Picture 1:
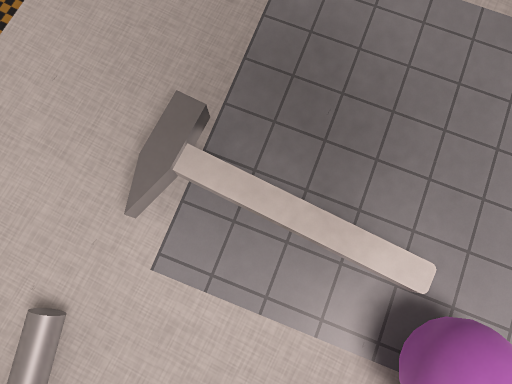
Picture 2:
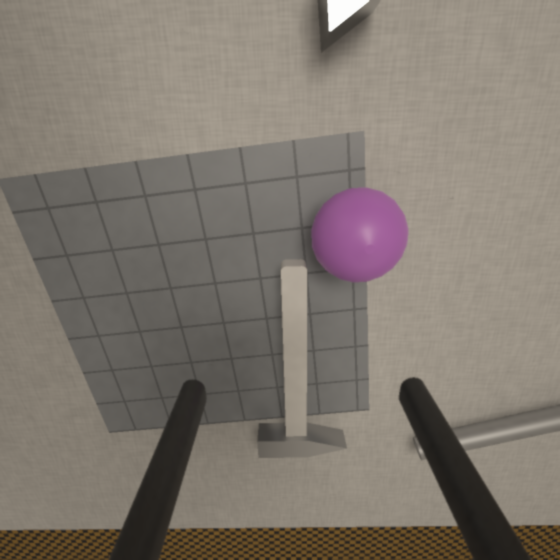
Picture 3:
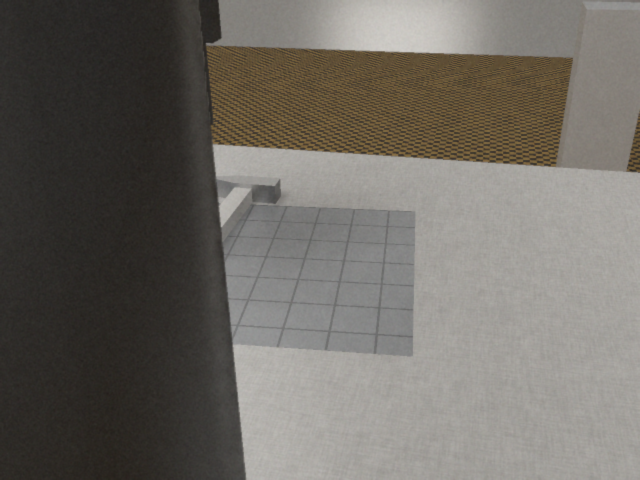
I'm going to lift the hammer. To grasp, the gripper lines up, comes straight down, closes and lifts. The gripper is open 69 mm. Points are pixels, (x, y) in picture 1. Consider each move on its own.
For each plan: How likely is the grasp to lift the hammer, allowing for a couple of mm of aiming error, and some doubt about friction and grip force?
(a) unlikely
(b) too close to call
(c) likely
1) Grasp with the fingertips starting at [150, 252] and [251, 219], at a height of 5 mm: a
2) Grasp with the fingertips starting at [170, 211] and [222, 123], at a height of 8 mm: c
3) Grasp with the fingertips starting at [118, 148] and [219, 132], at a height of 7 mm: c
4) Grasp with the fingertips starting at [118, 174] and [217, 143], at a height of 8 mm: c
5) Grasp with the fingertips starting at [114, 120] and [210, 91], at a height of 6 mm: a
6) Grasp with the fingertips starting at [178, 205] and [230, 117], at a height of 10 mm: c
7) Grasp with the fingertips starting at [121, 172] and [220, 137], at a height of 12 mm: c
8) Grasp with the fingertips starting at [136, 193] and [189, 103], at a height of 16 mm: a
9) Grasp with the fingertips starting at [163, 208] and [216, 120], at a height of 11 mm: b
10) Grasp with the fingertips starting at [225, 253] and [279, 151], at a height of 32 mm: a
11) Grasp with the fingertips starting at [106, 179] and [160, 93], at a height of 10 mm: a
